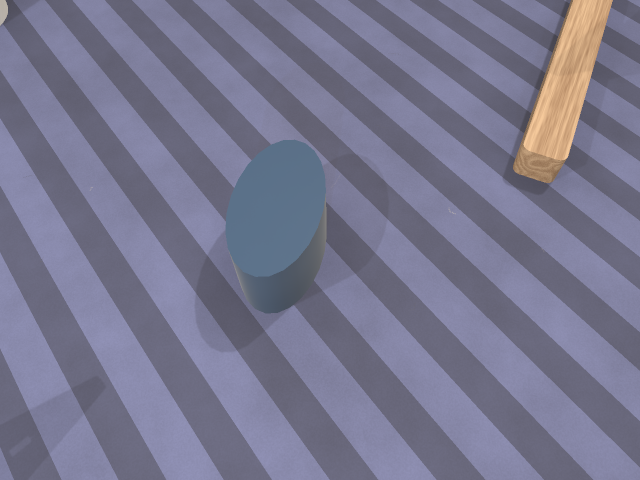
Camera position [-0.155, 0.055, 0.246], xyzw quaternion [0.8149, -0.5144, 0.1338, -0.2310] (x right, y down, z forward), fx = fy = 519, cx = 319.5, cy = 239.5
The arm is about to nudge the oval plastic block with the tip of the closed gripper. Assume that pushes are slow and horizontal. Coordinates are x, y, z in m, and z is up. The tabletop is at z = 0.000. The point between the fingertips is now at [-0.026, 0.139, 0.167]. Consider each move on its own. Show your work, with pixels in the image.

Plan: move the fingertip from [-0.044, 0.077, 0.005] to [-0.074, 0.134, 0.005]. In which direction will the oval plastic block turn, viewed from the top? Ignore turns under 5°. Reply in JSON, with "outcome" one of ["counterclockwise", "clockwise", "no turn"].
Center of mass: [280, 225]
Path: [387, 298] to [258, 303]
Looking along the push, its line passes 0.036 m left of the center of mass.
Pushing on the left turns it clockwise.
Answer: {"outcome": "clockwise"}

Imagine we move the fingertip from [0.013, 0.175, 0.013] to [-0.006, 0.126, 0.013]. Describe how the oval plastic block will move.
Center of mass: [280, 225]
Path: [270, 147] to [330, 199]
Looking along the push, its line passes 0.034 m left of the center of mass.
Pushing on the left turns it clockwise.
Answer: It slides, and turns clockwise by about 40° (seen from above).

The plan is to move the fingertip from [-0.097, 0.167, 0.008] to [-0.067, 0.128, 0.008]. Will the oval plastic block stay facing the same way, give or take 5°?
Center of mass: [280, 225]
Path: [177, 314] to [276, 293]
Looking along the push, its line passes 0.032 m right of the center of mass.
Pushing on the right turns it counterclockwise.
Answer: No
